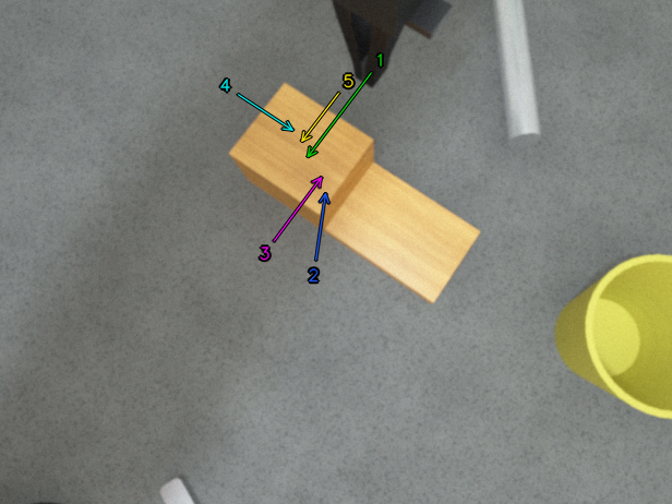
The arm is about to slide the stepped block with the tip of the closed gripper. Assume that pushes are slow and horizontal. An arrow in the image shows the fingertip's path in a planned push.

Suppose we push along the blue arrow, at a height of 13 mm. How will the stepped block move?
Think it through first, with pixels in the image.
The push goes from [315, 260] to [325, 193].
In the image, it goes mostly up.
The center of mass is at [328, 177]. Projected to the push's height, it's at [329, 181].
The push's line passes through the center of mass.
Pushing up, through the center of mass, slides it with almost no turn.
Answer: It slides along with almost no turn.
